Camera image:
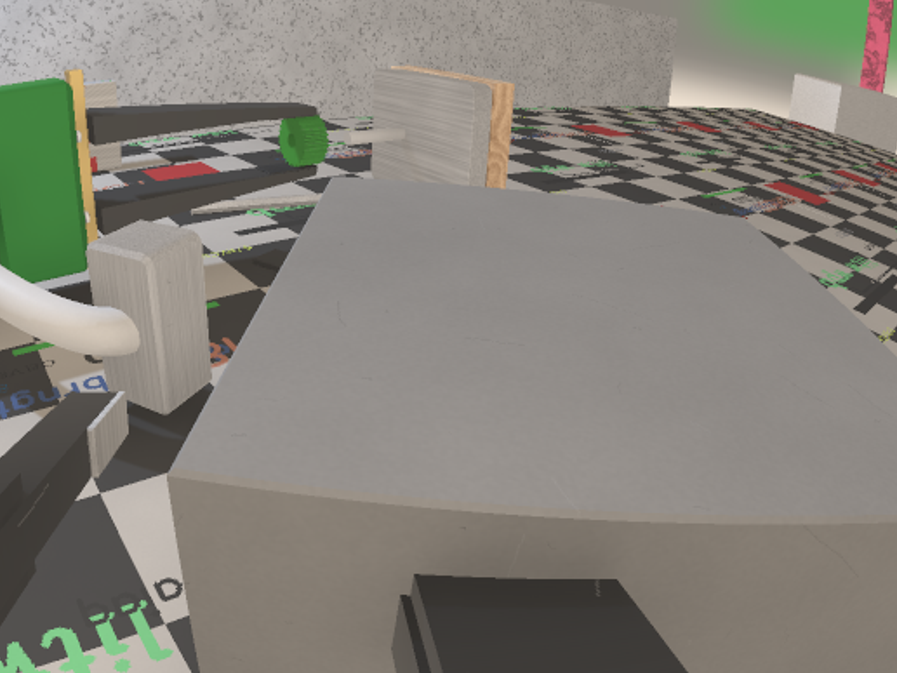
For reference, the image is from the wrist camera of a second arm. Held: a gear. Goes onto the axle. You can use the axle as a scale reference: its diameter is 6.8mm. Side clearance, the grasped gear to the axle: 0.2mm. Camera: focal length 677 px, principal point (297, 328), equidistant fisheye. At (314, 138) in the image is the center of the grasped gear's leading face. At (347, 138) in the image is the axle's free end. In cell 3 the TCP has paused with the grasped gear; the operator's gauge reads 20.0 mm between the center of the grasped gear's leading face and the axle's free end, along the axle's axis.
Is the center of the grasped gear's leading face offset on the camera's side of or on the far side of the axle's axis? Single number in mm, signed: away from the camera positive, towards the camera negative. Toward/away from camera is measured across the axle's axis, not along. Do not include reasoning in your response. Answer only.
-1
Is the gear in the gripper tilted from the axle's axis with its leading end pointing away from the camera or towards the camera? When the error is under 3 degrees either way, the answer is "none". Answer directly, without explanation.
none
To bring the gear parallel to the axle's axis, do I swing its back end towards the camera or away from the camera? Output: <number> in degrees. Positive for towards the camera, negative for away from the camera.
0
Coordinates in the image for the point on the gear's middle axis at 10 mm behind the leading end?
(296, 140)
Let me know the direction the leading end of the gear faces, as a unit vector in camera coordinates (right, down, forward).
[0.86, -0.24, 0.46]
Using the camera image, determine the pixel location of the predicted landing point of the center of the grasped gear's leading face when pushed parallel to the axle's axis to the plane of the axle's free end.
(348, 134)
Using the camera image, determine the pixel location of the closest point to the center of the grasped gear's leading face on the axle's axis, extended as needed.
(313, 142)
